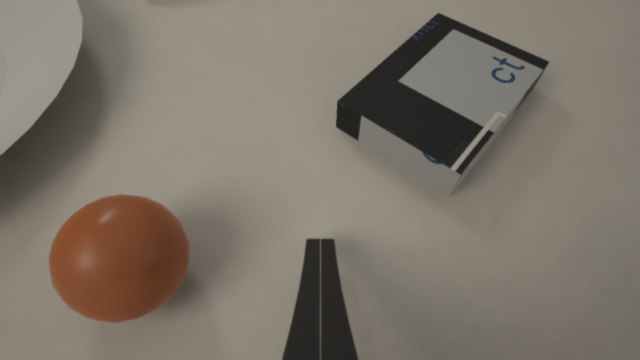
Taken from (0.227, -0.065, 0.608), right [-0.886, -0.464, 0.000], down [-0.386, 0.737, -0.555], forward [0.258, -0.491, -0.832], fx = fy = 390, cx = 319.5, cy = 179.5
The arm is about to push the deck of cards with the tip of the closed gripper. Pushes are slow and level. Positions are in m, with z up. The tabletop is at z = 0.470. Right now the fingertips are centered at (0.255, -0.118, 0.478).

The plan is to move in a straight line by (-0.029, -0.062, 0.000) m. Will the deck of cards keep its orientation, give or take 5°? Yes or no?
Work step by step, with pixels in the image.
The push goes from (320, 242) to (450, 151).
In the image, it goes mostly right.
The center of mass is at (442, 94).
The push's line passes below the center of mass.
Pushing right, below the center of mass, turns it counterclockwise.
Answer: No

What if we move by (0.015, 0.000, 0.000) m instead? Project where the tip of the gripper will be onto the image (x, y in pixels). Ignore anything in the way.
(285, 225)

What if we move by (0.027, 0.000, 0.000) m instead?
(256, 211)

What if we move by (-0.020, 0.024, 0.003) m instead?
(342, 328)

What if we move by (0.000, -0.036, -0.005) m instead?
(360, 176)
